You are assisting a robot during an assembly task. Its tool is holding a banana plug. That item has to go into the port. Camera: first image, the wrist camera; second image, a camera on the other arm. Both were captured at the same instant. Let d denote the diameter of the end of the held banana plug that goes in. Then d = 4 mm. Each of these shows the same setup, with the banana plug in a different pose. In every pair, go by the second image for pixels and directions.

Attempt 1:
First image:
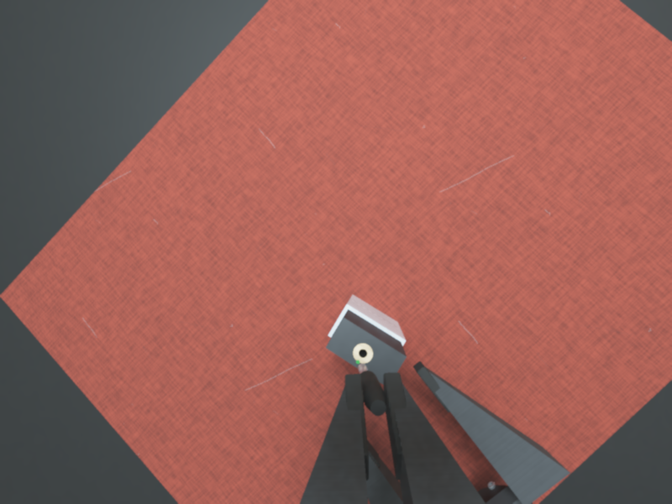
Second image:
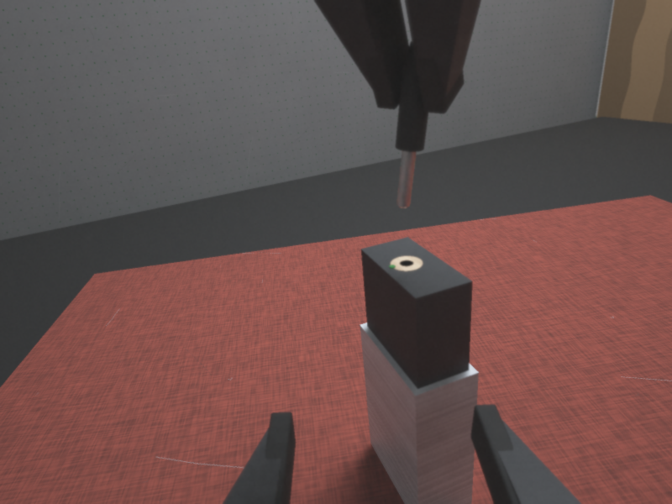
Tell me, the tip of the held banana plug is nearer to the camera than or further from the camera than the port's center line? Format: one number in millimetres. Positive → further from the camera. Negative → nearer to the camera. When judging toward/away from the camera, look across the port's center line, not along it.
-1

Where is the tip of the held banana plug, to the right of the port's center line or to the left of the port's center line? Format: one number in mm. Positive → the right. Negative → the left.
0
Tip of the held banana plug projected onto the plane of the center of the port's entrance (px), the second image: [405, 264]

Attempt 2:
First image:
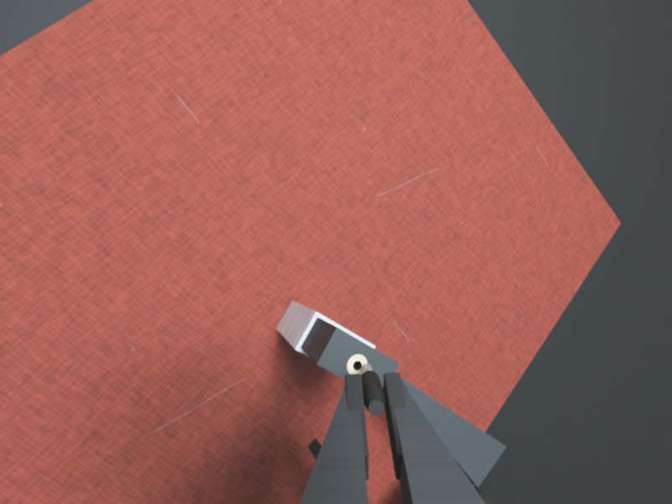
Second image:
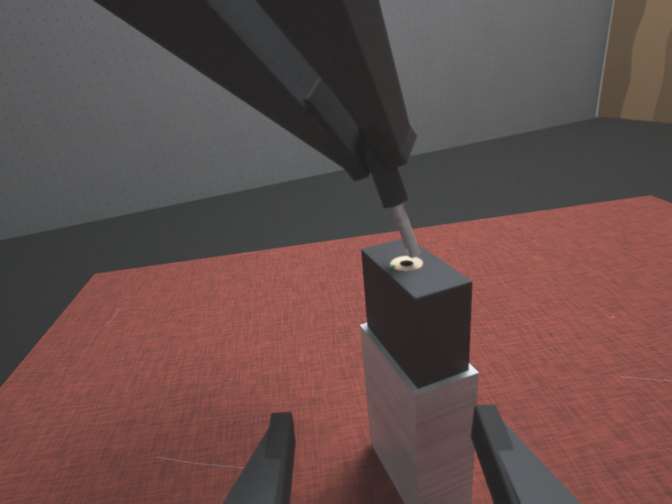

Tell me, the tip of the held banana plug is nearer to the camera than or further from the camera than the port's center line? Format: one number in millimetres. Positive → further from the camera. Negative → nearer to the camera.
-2

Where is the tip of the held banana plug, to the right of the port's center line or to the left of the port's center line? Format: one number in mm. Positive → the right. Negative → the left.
+3
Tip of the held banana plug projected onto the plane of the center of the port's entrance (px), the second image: [415, 265]

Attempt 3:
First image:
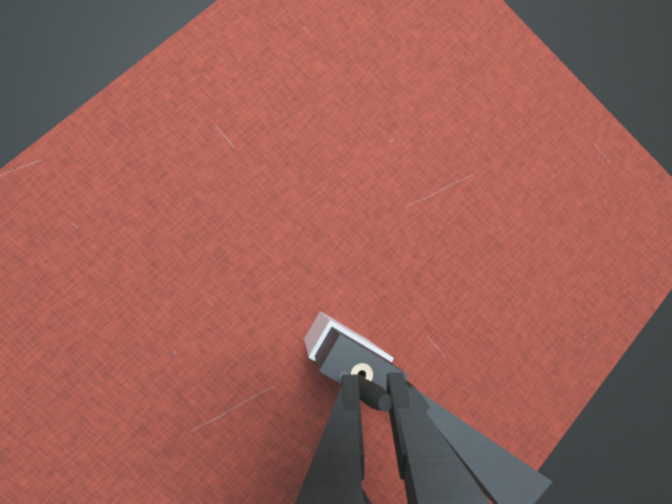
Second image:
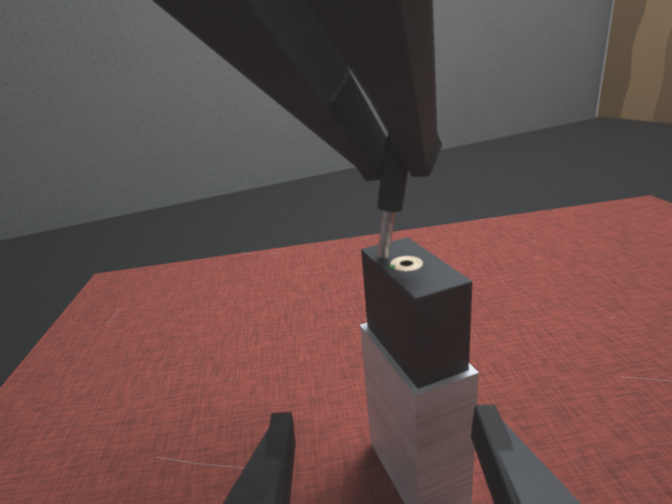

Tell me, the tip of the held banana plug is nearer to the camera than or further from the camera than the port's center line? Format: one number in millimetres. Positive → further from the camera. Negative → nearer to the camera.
+5

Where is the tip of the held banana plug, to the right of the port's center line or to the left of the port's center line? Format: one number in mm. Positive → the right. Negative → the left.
-8
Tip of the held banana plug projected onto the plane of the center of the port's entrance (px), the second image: [382, 257]
